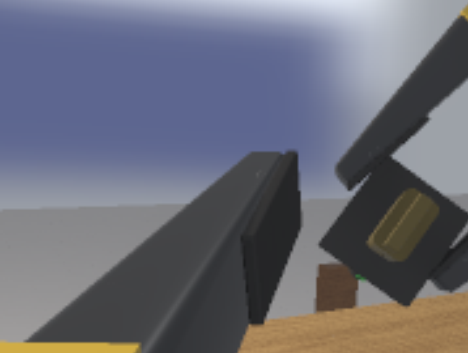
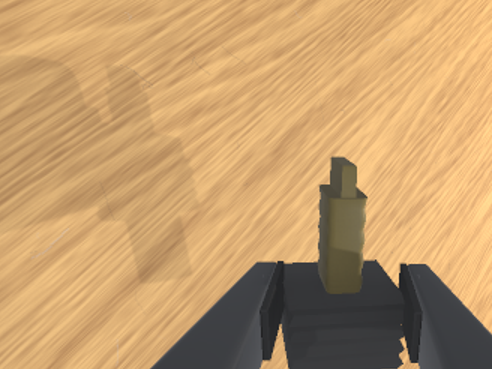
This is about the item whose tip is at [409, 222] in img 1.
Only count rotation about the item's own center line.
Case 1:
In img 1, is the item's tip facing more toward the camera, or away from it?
Toward

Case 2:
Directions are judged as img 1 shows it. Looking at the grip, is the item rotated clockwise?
No
